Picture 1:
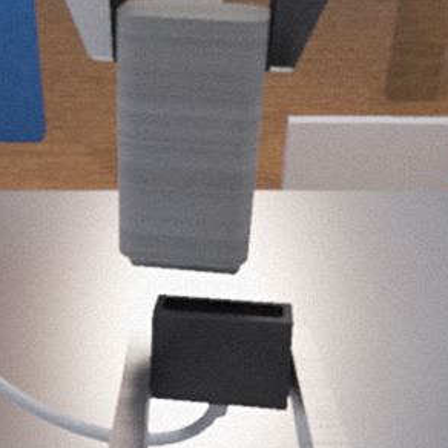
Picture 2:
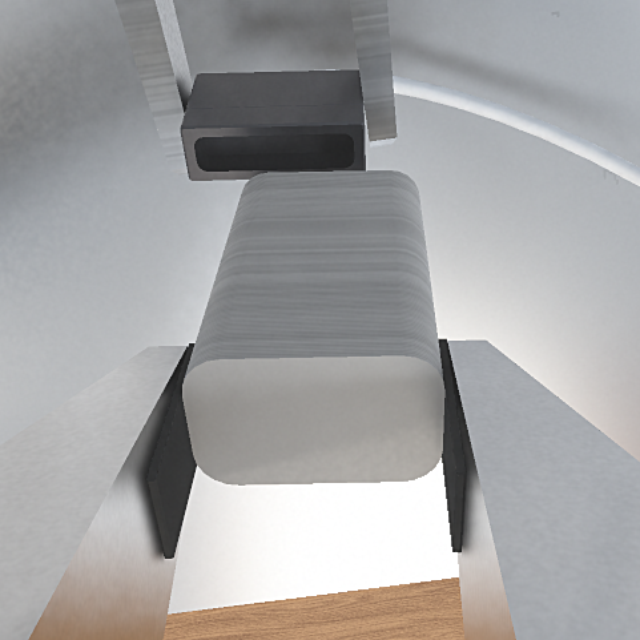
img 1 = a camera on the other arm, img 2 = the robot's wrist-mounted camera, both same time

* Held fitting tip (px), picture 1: (184, 265)
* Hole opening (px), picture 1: (223, 307)
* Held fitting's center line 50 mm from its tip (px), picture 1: (192, 76)
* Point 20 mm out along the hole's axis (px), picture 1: (226, 230)
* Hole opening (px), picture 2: (275, 152)
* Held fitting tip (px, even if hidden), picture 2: (332, 209)
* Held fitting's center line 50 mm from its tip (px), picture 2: (321, 357)
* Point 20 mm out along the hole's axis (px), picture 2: (268, 209)
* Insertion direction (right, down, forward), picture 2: [-0.04, -0.67, 0.74]
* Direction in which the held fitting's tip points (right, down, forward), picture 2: [-0.01, -0.57, 0.82]
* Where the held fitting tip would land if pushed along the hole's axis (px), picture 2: (333, 191)
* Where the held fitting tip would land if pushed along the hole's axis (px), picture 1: (184, 288)
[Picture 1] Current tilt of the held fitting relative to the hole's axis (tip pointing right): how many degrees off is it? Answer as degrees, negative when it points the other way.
-1
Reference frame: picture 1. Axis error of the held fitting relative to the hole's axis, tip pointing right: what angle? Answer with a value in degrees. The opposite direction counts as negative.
-1
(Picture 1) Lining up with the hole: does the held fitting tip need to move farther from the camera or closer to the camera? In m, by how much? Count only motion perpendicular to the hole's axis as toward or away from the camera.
Closer, 0.0094 m
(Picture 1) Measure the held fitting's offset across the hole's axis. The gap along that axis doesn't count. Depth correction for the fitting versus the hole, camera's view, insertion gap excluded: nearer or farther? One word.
nearer
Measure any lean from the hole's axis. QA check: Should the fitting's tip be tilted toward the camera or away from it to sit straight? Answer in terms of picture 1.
The tip should be tilted 8° toward the camera.
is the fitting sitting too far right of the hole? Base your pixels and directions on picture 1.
no
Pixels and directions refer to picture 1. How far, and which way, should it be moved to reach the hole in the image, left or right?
10.0 mm right
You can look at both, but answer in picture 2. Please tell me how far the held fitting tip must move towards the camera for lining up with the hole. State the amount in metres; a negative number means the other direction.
+0.0074
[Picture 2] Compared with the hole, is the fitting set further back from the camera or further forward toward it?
Further back
